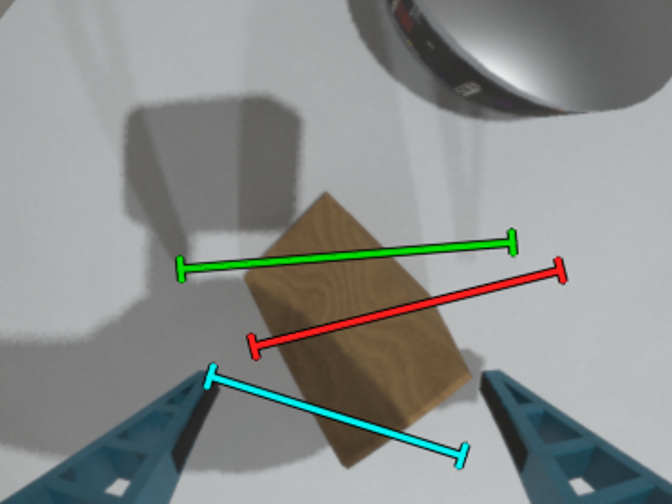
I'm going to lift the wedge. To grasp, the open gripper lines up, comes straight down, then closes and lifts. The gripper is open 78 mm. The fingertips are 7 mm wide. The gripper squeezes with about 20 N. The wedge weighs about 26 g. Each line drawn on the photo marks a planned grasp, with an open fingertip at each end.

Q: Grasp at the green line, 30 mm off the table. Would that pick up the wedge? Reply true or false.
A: false
